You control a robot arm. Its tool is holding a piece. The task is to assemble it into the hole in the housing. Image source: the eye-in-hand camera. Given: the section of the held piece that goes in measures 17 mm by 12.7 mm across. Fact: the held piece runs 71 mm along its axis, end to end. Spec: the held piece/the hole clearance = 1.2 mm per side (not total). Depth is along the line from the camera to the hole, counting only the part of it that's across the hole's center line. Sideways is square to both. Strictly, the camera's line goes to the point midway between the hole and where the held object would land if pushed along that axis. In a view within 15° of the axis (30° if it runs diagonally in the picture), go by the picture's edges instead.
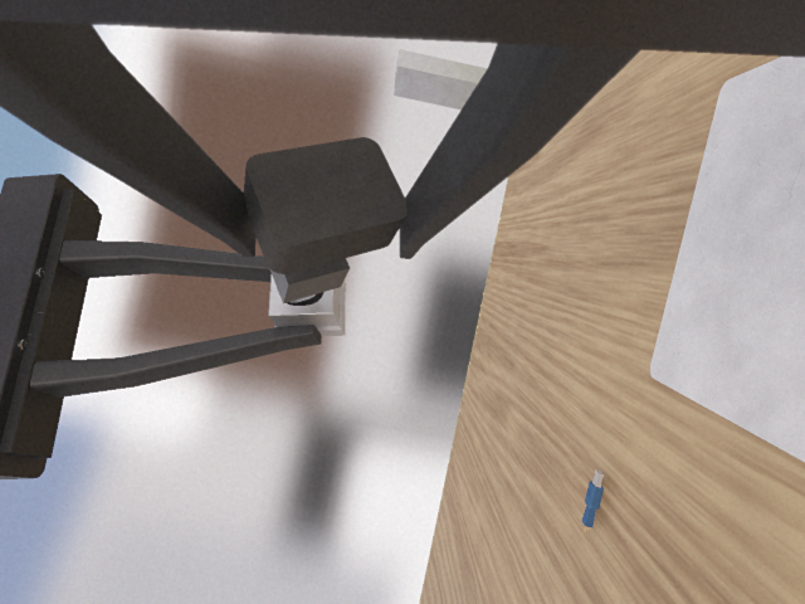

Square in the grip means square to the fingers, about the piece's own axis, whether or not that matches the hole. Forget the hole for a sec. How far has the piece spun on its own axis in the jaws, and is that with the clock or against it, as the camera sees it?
23 degrees against the clock
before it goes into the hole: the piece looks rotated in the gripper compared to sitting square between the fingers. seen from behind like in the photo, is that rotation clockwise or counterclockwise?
counterclockwise
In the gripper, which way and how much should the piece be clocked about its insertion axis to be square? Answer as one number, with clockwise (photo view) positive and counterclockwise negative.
23°
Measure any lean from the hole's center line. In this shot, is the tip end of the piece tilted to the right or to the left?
It's tilted to the left.
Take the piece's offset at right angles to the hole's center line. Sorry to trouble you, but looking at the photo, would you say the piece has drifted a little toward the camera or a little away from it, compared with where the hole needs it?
toward
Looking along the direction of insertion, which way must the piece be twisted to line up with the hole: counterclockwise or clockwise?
clockwise
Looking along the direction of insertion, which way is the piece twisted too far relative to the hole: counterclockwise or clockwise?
counterclockwise
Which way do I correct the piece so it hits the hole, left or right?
right
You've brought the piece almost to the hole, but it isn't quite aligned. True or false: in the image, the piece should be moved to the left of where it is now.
False
